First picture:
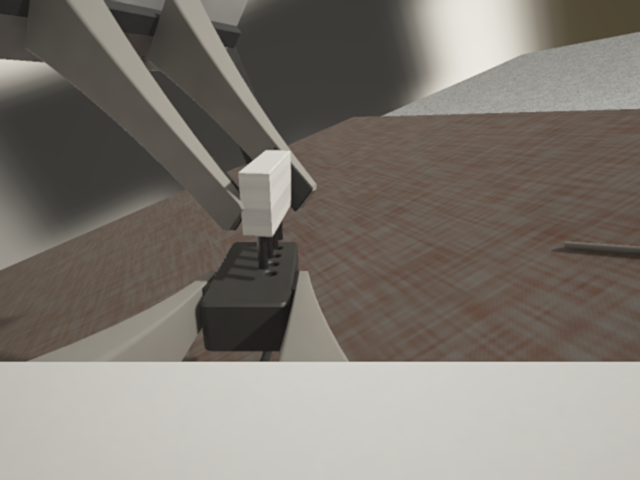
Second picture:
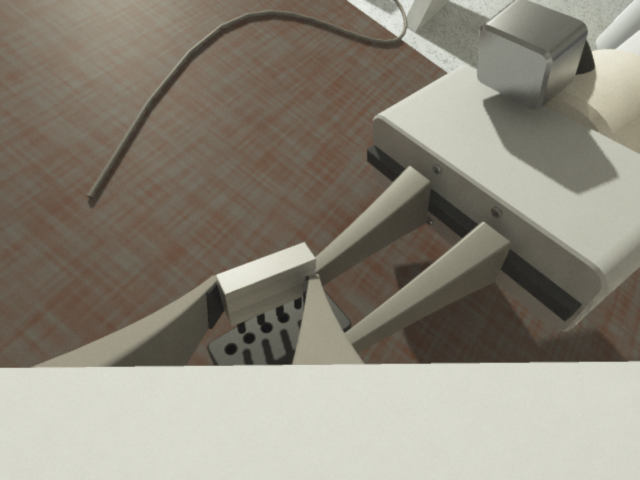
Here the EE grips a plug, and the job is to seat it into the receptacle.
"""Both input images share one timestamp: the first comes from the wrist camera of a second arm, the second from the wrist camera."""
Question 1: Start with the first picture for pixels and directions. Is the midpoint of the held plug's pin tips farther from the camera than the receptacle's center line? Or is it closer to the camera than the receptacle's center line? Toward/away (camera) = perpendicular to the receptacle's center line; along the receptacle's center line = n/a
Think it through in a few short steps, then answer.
The first picture: leading end at [271, 252], receptacle at [274, 259]
The second picture: leading end at [270, 317], receptacle at [258, 333]
Let g be the gap along the axis, d the offset away from the first picture's camera, and s the offset to the right in the first picture
s ≈ -0.8 mm
In the first picture it looks 2.6 mm out along the axis: 0.92 g + 0.38 d = 2.6
In the second picture it looks 6.0 mm across the axis (right is positive): -0.9 d - 0.45 s = 6.0
Solving: g = 5.4 mm, d = -6.3 mm
So: closer
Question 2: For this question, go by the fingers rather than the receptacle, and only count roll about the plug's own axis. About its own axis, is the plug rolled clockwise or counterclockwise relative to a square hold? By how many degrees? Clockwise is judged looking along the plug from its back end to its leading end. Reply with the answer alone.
29 degrees counterclockwise
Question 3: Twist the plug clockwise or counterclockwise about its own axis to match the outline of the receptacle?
counterclockwise
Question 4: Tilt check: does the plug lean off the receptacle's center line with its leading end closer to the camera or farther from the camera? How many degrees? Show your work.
If it were straight, the plug would be seen about 68° from end-on
It's seen about 66° from end-on
Its back end leans 68 - 66 = 2° closer to the camera, so its leading end points farther from the camera
So: 2 degrees farther
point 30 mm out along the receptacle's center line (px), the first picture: [270, 178]
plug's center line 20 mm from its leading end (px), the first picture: [268, 197]
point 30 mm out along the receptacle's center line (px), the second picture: [249, 290]
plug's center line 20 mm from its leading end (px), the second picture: [268, 288]
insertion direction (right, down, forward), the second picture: [-0.01, 0.65, 0.76]
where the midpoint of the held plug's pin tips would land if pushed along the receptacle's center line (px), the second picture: [271, 324]
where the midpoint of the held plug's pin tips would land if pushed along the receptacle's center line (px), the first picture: [272, 266]
